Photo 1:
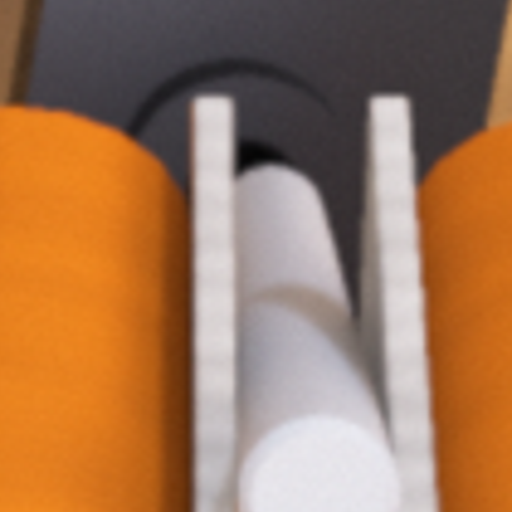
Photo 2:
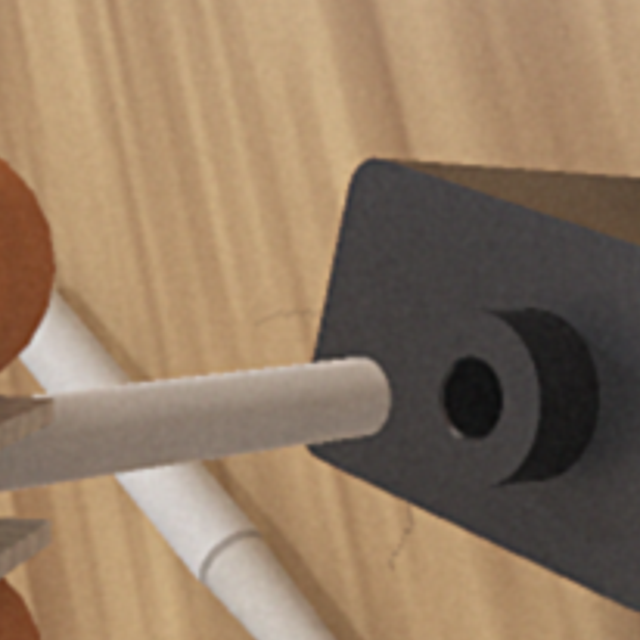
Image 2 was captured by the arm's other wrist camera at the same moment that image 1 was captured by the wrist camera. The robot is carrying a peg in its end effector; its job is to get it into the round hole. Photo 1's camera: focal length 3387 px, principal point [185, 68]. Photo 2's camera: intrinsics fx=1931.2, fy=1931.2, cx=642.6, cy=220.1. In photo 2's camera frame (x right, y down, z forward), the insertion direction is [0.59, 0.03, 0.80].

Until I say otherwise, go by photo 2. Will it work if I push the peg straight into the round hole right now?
Not yet. Swing the peg's rear end 3° up in the image and 2° closer to the camera, pivoting on its tip. Move the peg 0.7 mm down in the image. Then push it straight in.
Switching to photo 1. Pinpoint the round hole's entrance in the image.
[243, 195]
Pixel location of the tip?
[270, 217]
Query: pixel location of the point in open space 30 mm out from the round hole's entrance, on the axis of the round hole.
[293, 310]
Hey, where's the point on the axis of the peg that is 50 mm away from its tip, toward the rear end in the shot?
[306, 424]
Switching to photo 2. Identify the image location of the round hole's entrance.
[470, 399]
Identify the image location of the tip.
[367, 395]
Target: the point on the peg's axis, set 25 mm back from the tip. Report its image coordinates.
[45, 439]
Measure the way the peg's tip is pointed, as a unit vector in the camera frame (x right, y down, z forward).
[0.62, -0.03, 0.78]
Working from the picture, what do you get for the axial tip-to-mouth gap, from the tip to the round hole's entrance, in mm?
9.8 mm
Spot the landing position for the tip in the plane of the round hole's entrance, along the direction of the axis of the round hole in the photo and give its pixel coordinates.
[465, 389]
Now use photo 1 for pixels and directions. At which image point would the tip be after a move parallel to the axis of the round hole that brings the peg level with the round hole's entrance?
[255, 184]
